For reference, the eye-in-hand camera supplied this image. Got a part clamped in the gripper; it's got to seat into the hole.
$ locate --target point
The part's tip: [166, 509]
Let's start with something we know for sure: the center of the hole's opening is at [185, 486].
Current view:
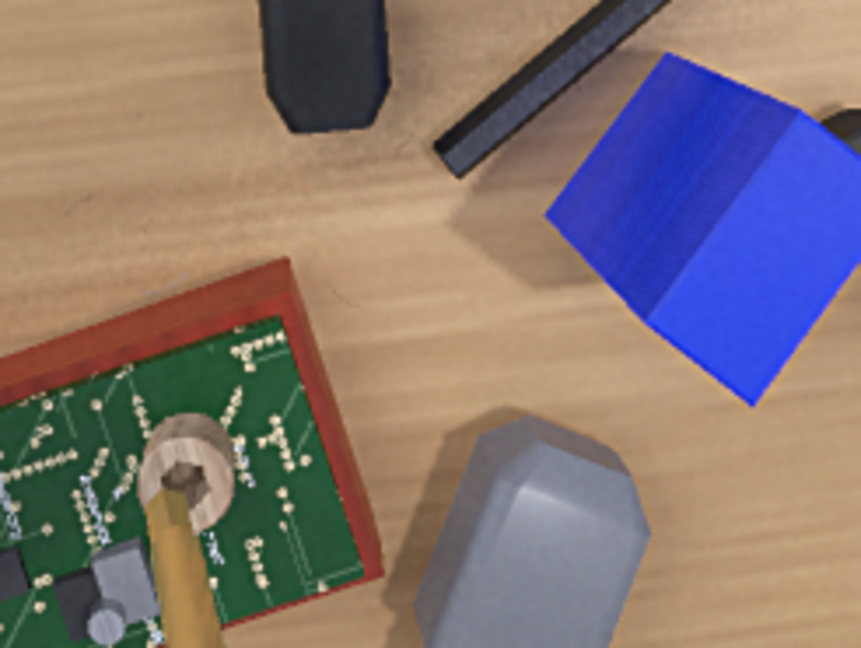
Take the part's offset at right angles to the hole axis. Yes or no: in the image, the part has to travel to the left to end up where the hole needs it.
No
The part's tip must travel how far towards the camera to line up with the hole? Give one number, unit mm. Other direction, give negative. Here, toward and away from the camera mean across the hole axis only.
-3
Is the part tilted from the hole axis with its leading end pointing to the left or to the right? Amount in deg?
left, 11.2°
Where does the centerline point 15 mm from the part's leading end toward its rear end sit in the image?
[180, 573]
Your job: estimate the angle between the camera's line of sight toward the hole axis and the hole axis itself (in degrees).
25.4°
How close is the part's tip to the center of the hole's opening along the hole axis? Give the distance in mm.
12 mm
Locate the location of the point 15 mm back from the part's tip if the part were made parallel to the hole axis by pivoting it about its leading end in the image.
[154, 573]
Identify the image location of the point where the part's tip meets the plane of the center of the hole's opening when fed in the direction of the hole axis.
[175, 464]
